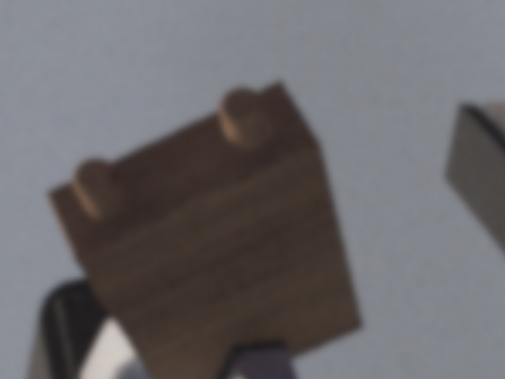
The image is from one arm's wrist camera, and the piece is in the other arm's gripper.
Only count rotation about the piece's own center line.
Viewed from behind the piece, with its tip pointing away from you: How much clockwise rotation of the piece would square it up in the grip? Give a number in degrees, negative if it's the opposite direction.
-10

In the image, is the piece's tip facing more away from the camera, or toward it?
toward

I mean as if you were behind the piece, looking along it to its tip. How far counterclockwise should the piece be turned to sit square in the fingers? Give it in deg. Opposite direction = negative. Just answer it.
10

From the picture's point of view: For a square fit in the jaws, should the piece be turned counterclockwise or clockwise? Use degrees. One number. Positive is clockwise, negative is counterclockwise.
10

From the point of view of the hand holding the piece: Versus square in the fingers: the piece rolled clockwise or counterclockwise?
clockwise
